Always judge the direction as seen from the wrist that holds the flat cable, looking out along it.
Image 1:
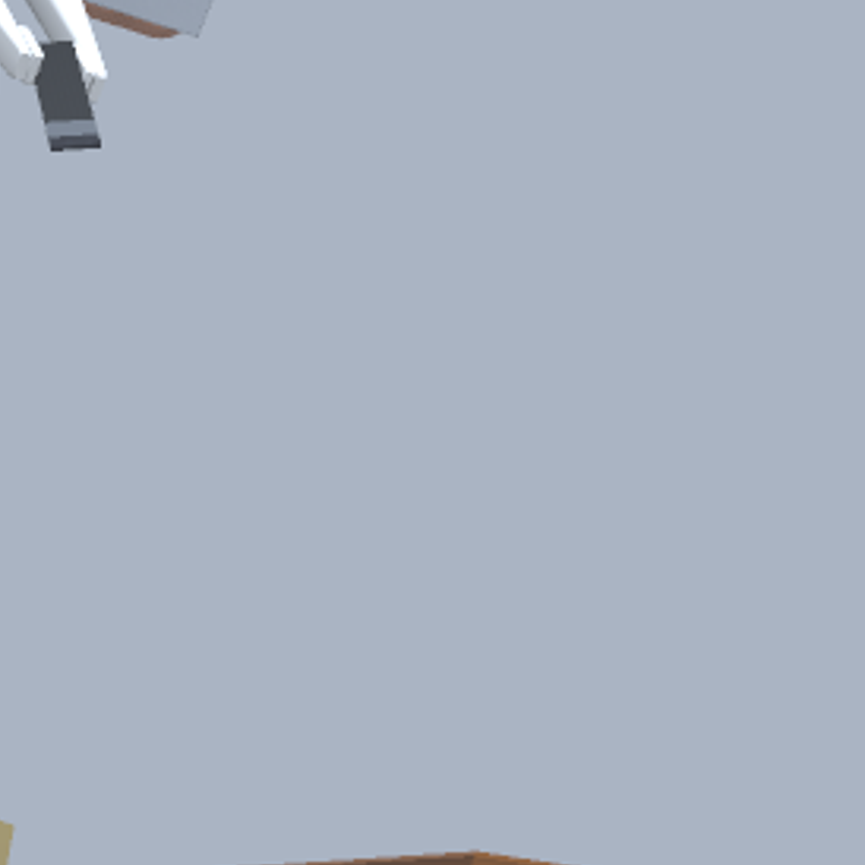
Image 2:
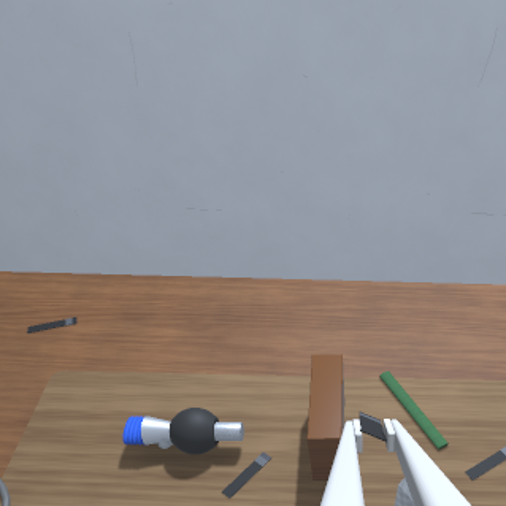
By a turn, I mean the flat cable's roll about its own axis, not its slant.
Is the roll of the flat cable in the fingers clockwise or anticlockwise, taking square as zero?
Clockwise
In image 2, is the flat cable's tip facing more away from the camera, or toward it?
Away
